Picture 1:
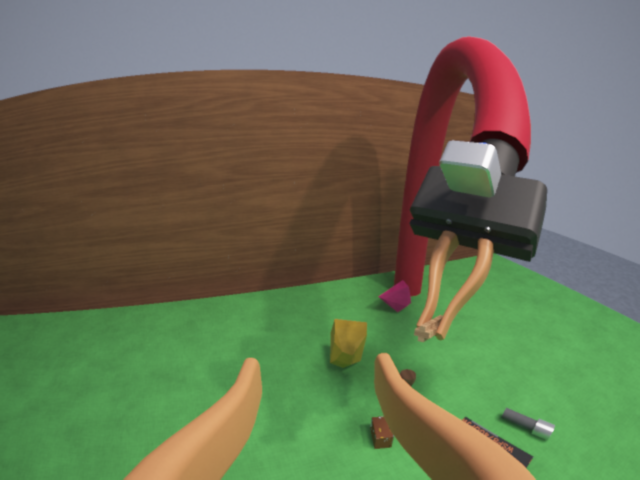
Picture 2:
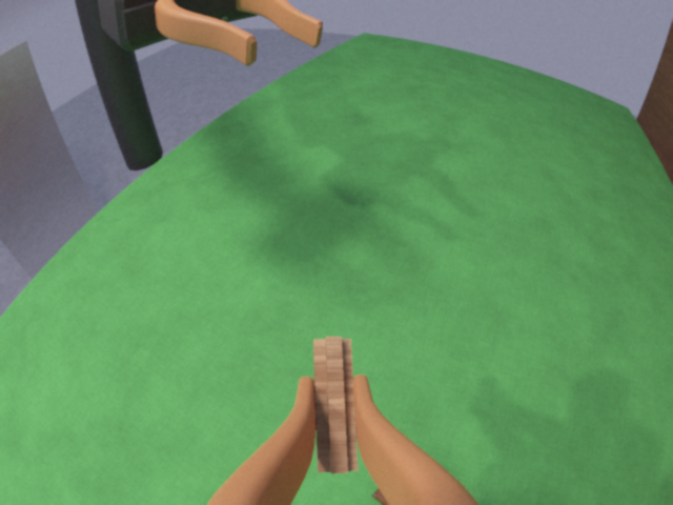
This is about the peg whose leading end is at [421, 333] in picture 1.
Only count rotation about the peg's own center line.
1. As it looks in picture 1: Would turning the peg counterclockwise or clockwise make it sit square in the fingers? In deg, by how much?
clockwise, 6°
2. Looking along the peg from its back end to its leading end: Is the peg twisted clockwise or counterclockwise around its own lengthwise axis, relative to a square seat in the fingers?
clockwise
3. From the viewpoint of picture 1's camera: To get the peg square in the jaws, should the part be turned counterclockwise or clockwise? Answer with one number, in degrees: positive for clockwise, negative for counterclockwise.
6
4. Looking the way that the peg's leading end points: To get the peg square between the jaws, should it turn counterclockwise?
yes
